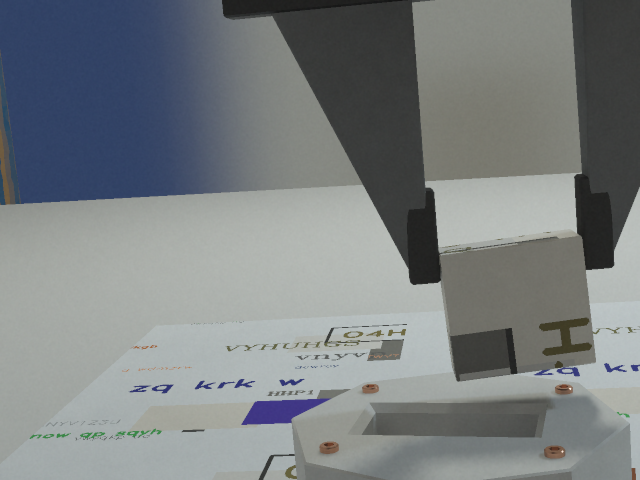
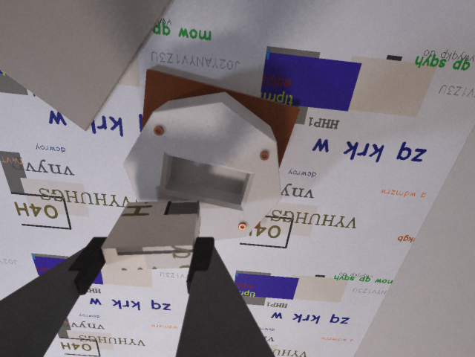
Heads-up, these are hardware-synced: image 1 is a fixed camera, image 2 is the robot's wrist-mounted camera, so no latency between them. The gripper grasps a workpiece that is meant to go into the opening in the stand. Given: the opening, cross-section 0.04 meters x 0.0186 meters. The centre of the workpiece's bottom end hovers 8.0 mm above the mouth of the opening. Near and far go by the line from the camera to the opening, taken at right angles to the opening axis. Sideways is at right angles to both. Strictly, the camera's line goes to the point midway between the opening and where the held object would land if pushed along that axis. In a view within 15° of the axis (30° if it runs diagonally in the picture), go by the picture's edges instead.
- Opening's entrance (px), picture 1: [449, 418]
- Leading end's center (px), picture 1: [522, 366]
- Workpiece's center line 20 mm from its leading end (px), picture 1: [512, 286]
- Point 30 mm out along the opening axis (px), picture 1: [440, 294]
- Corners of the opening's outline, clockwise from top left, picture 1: [375, 405], [538, 406], [533, 434], [357, 431]
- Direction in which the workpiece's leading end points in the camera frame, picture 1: [0.15, 0.98, 0.15]
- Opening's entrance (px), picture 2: [206, 183]
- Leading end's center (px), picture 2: [165, 211]
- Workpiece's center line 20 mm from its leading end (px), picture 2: [156, 239]
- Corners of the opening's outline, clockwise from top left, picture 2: [167, 156], [250, 175], [240, 207], [163, 190]
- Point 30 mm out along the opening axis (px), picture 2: [196, 219]
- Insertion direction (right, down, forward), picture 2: [0.01, -0.44, 0.90]
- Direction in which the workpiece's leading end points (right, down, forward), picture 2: [-0.06, -0.46, 0.89]
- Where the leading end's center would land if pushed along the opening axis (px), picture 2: [169, 202]
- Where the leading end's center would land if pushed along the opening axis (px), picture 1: [524, 397]

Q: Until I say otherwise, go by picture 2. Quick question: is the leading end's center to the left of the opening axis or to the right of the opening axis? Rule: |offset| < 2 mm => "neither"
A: Left

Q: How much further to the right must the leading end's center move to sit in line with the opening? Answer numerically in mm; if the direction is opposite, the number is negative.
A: 13.6

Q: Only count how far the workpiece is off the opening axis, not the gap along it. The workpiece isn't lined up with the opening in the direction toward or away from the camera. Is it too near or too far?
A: Too far

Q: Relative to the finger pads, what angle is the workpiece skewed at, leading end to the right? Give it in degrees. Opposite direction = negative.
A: -3

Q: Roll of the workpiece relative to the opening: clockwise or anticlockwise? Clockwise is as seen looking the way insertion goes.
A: Anticlockwise

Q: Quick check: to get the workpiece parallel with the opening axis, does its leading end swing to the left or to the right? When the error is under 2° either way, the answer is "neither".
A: Right

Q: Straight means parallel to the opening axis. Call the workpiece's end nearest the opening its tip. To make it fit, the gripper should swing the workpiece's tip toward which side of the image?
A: Right
